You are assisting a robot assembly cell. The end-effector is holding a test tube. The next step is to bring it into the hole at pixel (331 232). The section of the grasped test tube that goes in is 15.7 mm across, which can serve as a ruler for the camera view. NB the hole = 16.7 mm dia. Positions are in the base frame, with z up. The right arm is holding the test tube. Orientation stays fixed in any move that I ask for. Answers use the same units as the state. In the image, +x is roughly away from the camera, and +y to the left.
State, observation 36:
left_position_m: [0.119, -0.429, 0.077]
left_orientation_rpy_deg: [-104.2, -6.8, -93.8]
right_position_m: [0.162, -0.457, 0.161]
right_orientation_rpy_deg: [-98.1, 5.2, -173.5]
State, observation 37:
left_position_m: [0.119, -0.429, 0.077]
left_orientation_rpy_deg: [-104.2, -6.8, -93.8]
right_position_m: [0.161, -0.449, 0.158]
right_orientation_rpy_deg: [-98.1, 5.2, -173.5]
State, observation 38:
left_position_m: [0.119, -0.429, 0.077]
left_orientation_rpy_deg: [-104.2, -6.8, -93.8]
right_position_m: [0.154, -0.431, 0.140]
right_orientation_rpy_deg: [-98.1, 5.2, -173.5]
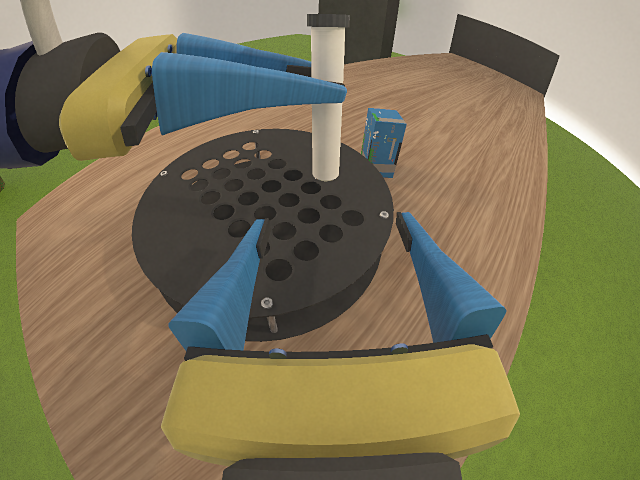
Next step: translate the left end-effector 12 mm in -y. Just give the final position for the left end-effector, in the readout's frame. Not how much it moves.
[0.119, -0.441, 0.077]
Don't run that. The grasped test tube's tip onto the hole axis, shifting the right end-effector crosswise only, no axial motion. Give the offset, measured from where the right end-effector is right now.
[-0.008, -0.006, 0.000]
